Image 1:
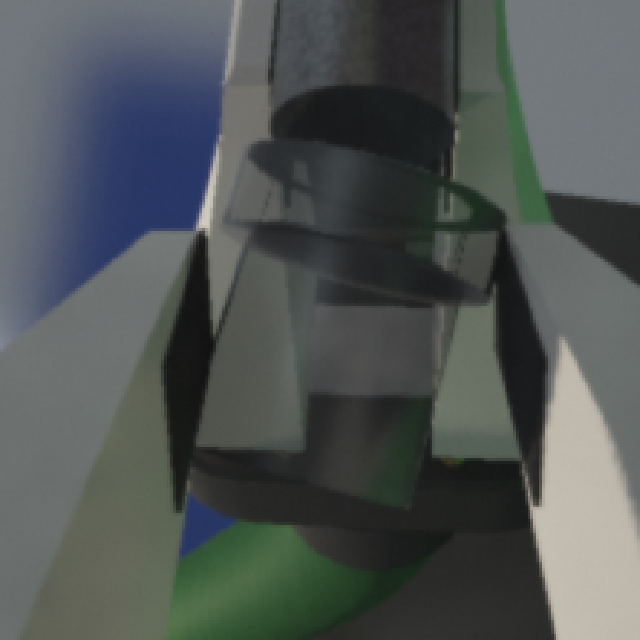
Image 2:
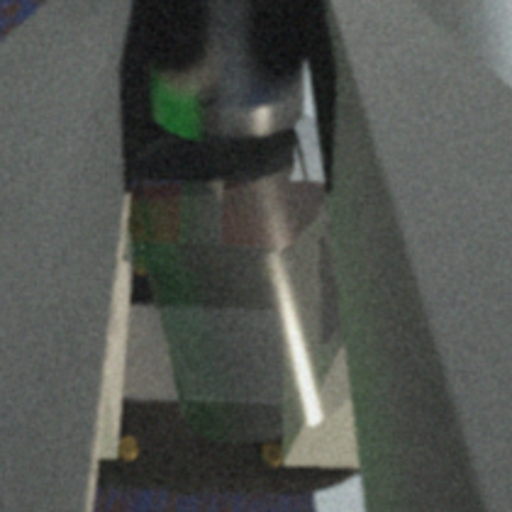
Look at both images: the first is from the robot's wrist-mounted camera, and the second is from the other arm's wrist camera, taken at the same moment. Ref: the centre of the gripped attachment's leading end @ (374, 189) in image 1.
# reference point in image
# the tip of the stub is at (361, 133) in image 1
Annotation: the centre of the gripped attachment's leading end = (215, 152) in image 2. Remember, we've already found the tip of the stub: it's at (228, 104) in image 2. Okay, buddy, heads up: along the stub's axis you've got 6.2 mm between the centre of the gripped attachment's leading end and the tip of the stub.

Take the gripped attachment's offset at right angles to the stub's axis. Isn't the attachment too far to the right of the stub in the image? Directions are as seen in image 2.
No
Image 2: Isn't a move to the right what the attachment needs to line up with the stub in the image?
Yes
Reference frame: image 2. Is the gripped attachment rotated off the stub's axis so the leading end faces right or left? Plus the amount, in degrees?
Left, 13 deg
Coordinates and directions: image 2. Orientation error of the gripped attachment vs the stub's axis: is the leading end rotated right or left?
Left
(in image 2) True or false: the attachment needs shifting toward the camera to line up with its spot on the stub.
False
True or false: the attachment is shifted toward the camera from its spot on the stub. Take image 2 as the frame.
True
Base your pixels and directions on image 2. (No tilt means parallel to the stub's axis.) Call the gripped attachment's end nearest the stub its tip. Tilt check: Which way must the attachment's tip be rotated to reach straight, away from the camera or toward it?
The tip must be rotated 13° toward the camera.
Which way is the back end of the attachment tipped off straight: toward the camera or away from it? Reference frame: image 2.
The back end is tipped toward the camera.
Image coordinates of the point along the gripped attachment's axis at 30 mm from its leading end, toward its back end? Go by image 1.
(311, 417)
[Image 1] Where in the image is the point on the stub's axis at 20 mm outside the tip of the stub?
(354, 277)
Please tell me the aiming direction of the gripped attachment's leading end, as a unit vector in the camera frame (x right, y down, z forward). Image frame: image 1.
[0.27, -0.93, 0.24]
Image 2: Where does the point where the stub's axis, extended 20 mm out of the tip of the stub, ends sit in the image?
(228, 218)
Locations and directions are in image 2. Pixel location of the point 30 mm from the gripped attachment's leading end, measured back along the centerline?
(260, 339)
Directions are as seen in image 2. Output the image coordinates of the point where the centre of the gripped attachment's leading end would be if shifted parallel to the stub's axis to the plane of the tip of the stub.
(215, 115)
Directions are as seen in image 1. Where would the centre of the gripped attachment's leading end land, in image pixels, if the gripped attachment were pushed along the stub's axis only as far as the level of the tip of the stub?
(376, 146)
